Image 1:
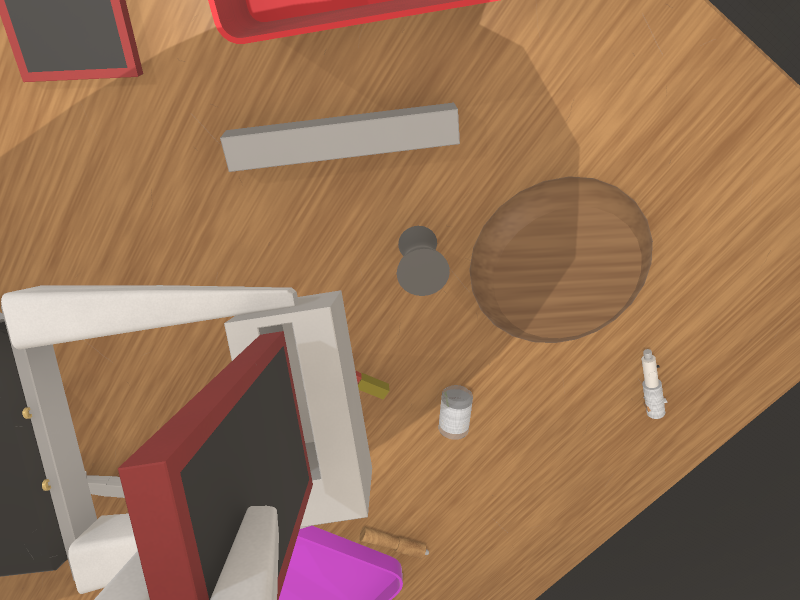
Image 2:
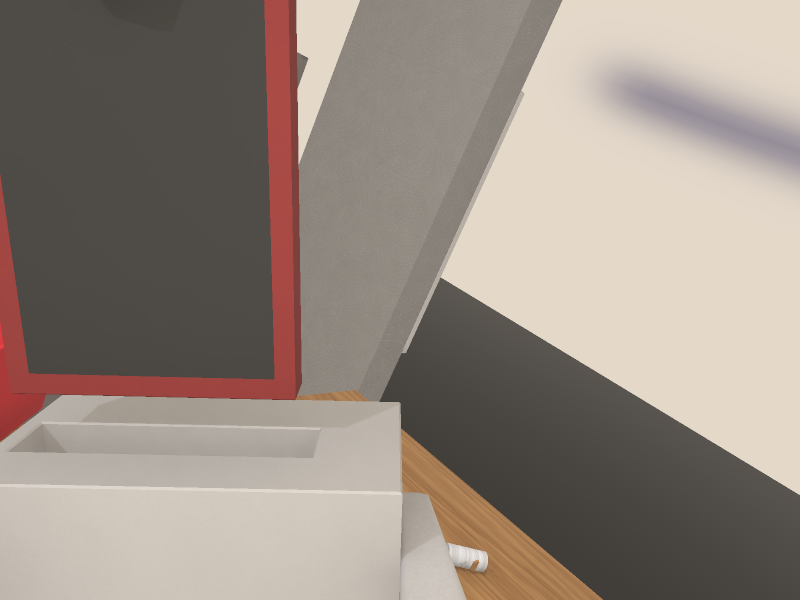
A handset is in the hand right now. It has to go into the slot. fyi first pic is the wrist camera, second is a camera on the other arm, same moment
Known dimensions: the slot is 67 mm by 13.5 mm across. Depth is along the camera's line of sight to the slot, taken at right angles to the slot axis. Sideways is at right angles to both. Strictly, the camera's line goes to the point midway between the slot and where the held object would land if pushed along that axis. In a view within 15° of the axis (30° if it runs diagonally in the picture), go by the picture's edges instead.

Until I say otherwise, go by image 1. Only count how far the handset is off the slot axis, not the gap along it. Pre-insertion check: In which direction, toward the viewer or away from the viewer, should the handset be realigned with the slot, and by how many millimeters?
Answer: Away from the viewer, 2.2 mm
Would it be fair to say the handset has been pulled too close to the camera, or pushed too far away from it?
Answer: pulled
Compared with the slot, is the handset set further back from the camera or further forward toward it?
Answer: Further forward
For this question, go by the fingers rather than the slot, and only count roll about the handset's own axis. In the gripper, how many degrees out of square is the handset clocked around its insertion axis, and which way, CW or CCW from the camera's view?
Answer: 8.5° CCW
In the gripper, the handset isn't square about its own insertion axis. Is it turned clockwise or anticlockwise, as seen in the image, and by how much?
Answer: anticlockwise, 8.5°
